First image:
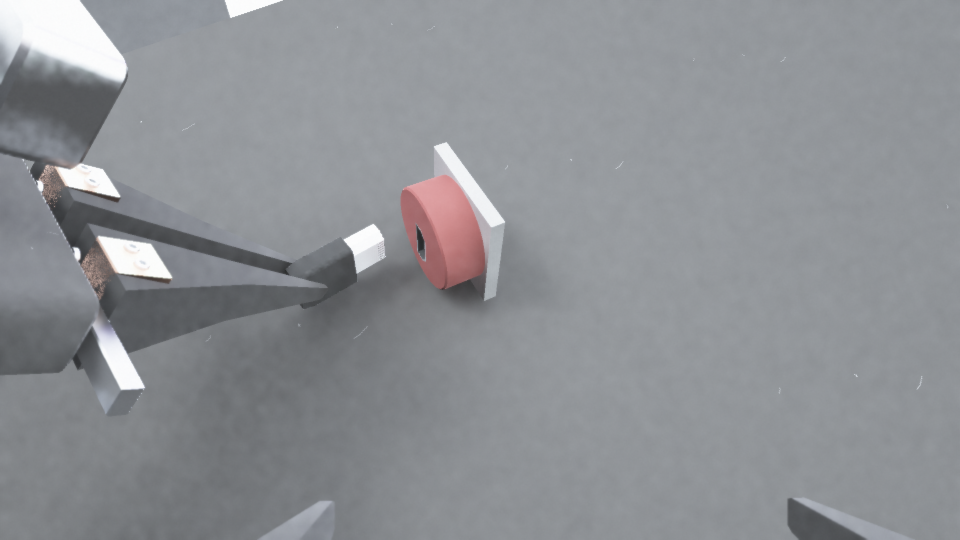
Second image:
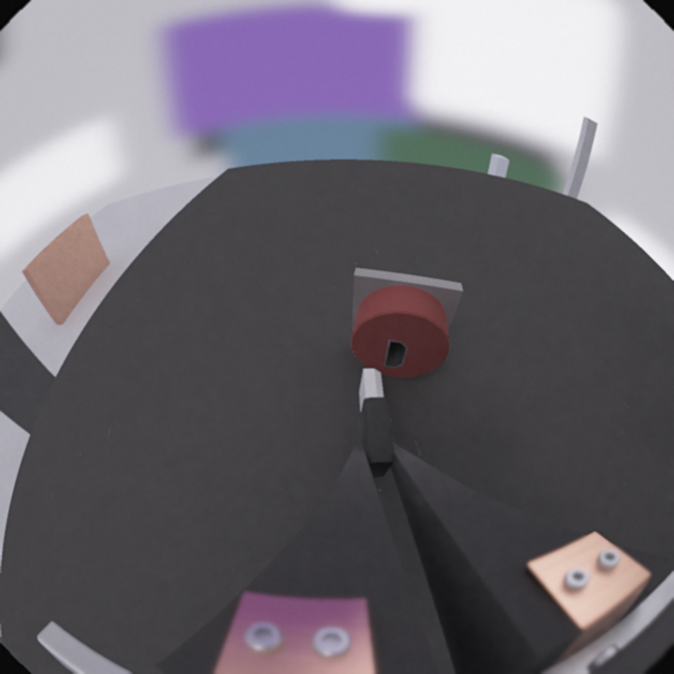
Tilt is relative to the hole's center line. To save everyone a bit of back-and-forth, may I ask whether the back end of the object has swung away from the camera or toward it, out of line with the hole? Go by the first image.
Toward
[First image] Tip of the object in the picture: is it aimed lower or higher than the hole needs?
higher
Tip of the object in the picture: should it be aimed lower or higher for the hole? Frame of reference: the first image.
lower
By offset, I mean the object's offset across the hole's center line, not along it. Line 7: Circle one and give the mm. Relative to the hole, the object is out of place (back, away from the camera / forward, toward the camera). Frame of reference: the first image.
Back, away from the camera, 9.3 mm
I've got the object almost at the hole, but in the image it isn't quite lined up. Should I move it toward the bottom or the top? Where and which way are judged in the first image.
bottom
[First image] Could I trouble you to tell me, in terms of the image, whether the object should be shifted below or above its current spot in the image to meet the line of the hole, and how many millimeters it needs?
Below, 8.0 mm
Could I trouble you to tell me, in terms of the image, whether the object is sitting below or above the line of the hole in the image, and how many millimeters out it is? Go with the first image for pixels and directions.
Above, 8.0 mm
